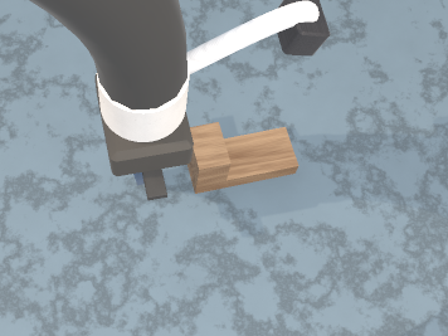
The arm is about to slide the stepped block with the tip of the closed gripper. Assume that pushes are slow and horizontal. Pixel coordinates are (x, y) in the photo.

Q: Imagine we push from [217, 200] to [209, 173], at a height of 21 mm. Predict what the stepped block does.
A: It slides, and turns clockwise by about 15° (seen from above).
